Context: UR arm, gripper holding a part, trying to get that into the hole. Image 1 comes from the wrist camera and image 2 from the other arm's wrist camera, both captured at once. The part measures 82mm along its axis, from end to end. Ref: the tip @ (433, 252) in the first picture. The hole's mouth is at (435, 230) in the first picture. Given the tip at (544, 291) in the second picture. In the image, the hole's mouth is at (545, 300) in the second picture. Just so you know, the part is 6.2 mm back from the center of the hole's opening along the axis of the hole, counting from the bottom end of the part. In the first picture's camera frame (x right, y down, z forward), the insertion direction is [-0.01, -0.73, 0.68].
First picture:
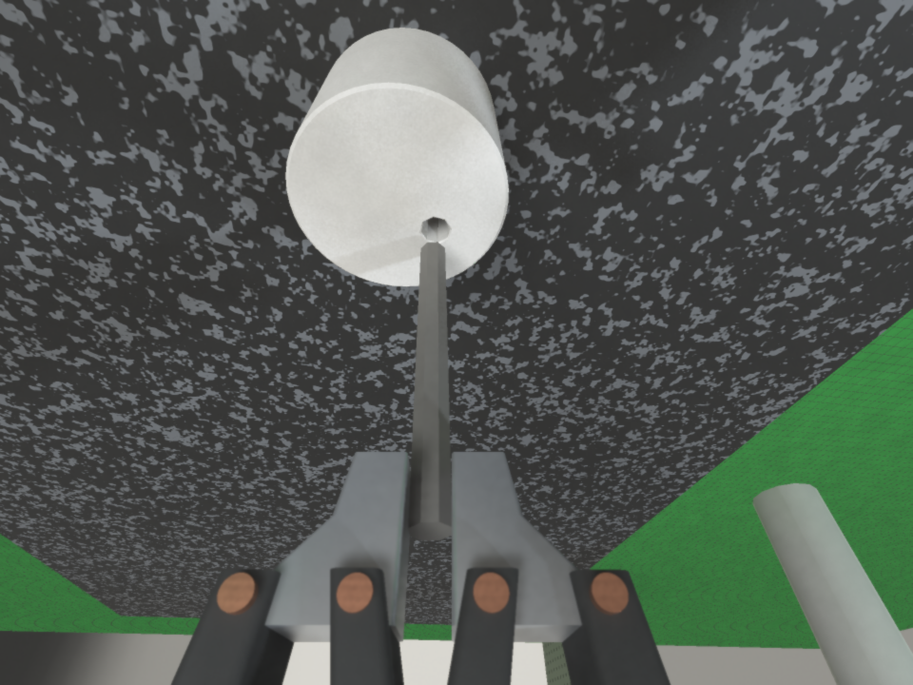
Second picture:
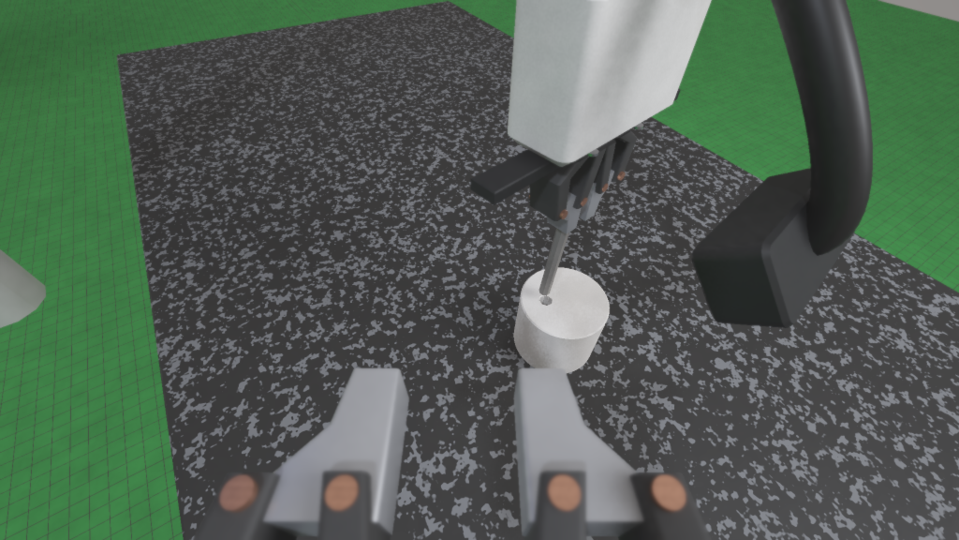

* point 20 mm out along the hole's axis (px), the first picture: (434, 273)
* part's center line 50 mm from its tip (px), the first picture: (431, 383)
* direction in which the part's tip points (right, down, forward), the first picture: [-0.03, -0.70, 0.72]
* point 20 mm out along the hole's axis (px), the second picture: (550, 281)
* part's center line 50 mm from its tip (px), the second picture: (559, 242)
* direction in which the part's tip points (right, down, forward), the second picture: [-0.05, 0.62, 0.78]
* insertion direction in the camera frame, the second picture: [-0.03, 0.65, 0.76]
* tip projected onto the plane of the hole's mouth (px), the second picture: (542, 296)
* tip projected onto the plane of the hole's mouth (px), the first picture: (433, 240)

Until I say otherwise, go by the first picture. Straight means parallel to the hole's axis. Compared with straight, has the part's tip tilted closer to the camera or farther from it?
Farther from the camera.

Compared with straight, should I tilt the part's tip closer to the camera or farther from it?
Closer to the camera.

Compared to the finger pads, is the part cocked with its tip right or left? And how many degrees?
left, 1.5°

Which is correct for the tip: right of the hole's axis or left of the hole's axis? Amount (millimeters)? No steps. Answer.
left, 1 mm

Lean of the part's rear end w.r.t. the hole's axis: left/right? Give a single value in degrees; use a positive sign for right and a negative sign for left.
0.7

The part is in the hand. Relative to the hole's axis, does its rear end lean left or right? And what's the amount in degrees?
right, 0.7°

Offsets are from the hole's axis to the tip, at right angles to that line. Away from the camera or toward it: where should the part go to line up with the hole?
Toward it

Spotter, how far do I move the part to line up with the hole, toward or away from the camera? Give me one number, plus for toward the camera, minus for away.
+3 mm

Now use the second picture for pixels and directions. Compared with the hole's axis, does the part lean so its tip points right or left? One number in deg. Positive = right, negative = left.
-1.9

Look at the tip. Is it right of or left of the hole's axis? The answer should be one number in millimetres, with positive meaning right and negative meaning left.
-2
